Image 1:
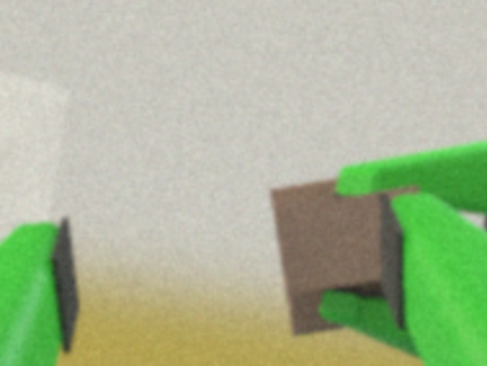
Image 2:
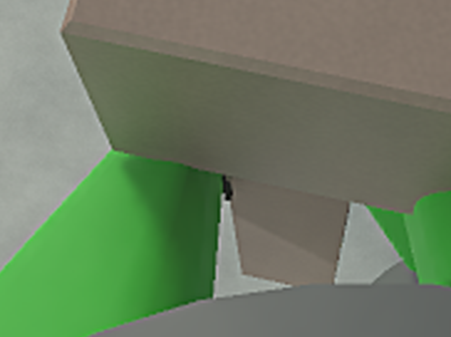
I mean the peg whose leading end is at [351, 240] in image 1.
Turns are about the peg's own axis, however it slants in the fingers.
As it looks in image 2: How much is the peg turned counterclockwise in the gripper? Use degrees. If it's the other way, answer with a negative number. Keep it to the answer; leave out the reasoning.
-16
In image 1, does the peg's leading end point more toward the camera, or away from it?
toward
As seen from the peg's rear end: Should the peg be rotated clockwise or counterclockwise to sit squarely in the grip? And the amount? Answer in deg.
counterclockwise, 16°
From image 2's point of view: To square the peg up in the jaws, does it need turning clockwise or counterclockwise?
counterclockwise
